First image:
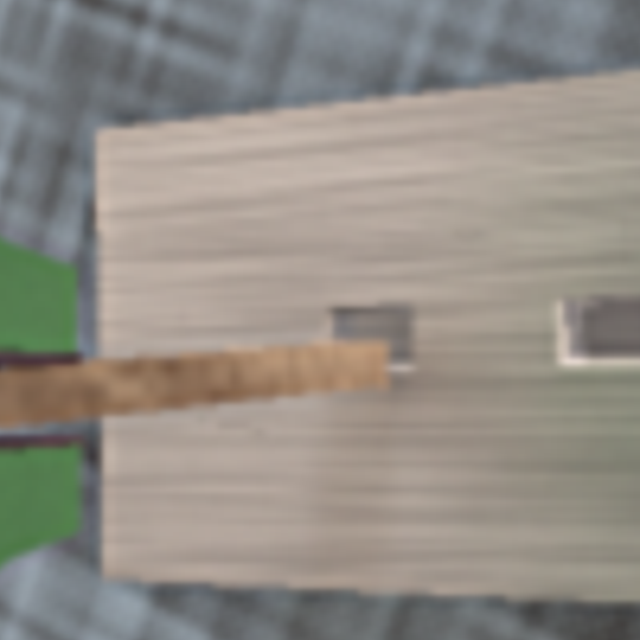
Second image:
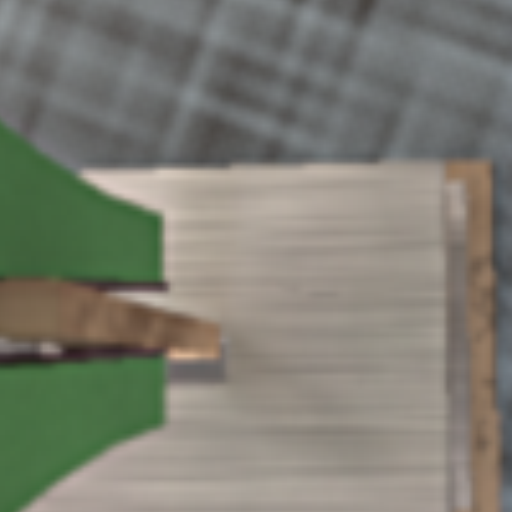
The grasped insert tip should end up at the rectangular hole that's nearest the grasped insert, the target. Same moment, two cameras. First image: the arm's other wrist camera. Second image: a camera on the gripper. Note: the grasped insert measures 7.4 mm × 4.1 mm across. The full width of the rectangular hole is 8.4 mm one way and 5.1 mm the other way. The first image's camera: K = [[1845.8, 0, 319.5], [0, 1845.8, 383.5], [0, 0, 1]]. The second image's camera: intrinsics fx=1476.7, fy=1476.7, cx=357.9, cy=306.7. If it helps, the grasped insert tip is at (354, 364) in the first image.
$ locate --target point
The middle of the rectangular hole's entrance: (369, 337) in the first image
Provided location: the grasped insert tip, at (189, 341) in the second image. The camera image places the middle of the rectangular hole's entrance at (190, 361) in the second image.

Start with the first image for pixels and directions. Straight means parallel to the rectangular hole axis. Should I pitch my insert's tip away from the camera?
Yes.
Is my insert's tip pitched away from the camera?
No.
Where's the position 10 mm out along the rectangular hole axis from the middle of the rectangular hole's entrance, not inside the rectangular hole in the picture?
(313, 335)
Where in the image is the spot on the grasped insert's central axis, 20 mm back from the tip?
(219, 376)
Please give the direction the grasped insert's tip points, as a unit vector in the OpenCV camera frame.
[0.57, -0.06, 0.82]
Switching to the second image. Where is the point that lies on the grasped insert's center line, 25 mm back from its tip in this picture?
(144, 333)
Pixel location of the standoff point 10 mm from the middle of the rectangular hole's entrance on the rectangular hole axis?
(167, 364)
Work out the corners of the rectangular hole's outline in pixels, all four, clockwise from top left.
(157, 341), (224, 340), (224, 382), (157, 382)
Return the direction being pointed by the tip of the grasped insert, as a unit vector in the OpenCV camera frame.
[0.08, 0.06, 1.00]
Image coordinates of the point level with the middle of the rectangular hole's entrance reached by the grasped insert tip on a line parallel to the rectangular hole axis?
(194, 341)
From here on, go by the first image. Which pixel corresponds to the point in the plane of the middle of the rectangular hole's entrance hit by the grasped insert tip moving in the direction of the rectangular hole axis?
(364, 364)
